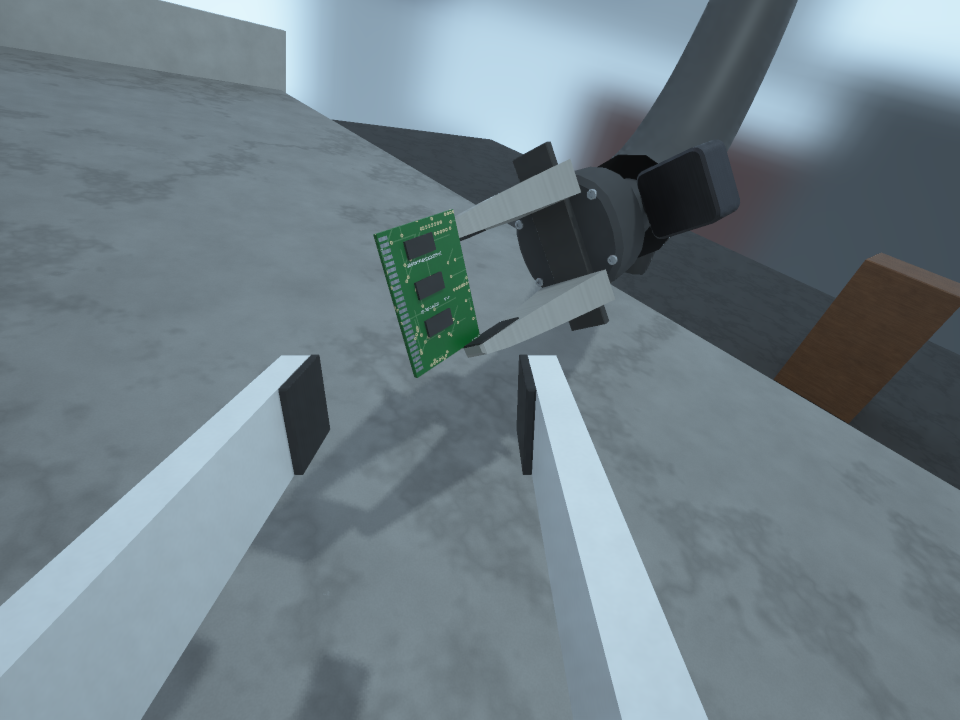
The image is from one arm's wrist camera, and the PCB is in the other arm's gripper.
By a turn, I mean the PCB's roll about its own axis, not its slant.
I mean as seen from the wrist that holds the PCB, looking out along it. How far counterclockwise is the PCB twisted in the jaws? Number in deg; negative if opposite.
+13.9

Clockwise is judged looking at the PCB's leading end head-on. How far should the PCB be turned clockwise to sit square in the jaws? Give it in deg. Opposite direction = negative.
-13.9

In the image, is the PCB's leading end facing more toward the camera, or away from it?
toward

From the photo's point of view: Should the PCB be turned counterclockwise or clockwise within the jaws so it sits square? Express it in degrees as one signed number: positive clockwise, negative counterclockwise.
-13.9
